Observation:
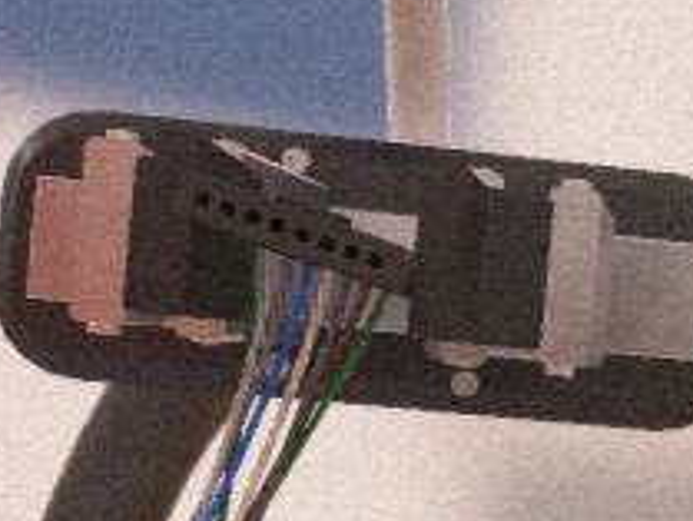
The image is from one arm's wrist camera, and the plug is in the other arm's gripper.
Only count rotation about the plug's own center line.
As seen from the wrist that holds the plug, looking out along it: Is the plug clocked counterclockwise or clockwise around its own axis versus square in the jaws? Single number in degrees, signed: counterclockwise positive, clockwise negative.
+14
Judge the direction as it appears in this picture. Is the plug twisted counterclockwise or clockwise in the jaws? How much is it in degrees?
14 degrees clockwise
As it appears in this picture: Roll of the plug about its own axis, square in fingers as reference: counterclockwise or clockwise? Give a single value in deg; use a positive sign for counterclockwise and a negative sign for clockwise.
-14
